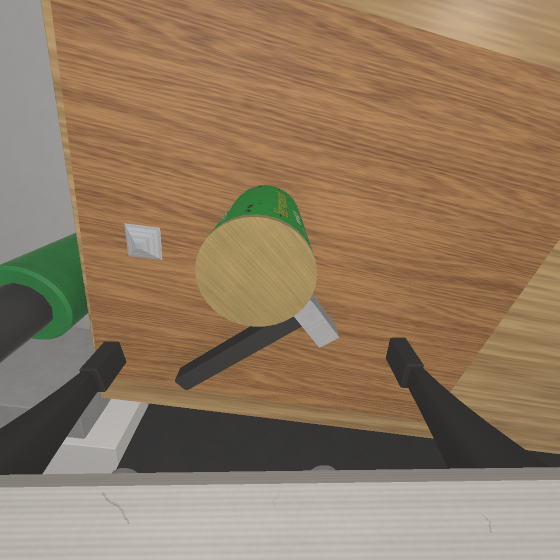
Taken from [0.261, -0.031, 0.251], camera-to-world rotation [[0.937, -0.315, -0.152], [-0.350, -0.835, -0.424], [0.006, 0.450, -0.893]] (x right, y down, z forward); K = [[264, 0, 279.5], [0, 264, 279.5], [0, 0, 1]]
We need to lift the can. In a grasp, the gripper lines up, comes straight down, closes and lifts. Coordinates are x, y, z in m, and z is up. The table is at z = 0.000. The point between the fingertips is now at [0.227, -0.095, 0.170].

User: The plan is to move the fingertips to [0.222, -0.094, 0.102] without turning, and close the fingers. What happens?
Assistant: It's held firmly, and lifts cleanly.

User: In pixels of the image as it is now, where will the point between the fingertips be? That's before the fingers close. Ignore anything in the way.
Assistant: [255, 275]

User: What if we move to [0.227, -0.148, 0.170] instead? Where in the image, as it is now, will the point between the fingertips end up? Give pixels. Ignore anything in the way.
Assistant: [298, 429]
